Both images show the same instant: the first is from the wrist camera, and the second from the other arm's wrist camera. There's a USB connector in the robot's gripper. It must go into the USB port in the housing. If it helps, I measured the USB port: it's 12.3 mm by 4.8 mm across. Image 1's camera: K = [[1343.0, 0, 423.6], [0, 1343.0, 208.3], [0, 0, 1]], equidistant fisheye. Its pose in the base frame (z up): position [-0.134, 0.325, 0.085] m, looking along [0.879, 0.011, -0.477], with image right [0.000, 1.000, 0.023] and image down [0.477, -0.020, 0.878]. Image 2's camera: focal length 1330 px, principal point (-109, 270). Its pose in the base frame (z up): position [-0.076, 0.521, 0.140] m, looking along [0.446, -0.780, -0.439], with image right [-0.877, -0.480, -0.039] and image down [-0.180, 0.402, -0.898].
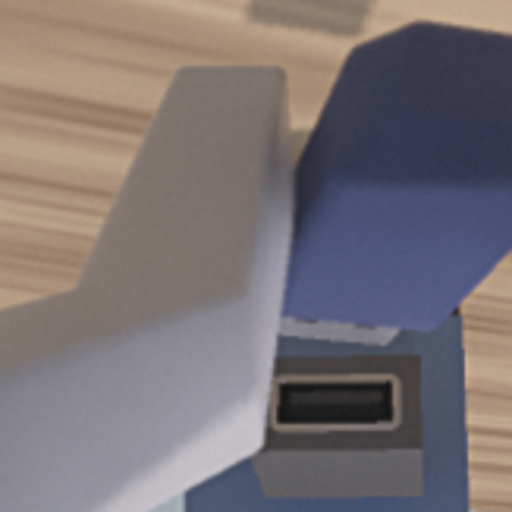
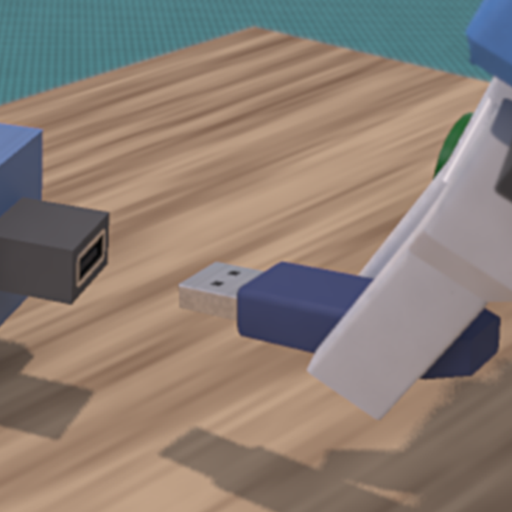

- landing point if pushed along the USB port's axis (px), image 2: (90, 264)
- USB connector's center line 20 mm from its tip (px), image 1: (375, 243)
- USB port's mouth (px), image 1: (335, 402)
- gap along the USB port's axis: 19.7 mm
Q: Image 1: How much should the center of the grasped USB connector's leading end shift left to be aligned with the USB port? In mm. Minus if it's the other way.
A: 0.4
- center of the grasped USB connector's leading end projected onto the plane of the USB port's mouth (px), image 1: (337, 392)
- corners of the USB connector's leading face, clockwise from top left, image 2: (177, 284), (215, 261), (216, 284), (178, 308)
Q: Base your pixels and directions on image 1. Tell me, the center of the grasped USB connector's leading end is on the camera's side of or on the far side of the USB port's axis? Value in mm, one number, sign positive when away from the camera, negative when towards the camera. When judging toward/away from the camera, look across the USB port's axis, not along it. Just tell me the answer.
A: 1.1
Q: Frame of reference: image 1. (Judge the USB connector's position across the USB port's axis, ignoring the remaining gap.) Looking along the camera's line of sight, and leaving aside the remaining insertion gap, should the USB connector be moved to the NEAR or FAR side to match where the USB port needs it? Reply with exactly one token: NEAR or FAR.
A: NEAR
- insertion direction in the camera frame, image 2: [-0.88, -0.18, 0.45]
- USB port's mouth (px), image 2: (91, 257)
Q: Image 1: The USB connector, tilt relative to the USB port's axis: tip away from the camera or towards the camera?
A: away
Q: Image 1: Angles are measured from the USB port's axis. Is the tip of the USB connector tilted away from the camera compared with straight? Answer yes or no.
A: yes
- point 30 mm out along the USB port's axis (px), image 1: (314, 280)
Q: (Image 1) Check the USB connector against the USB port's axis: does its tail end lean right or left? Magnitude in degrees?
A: 14° right
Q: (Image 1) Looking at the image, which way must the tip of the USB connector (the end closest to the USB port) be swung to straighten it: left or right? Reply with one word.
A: right
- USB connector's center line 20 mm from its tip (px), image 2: (303, 307)
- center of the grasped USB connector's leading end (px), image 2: (197, 284)
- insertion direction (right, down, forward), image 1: [0.00, 0.48, 0.88]
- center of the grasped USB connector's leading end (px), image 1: (325, 316)
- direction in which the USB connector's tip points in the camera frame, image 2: [-0.71, -0.18, 0.68]
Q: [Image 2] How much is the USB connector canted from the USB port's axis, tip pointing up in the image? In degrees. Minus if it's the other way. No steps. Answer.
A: 1
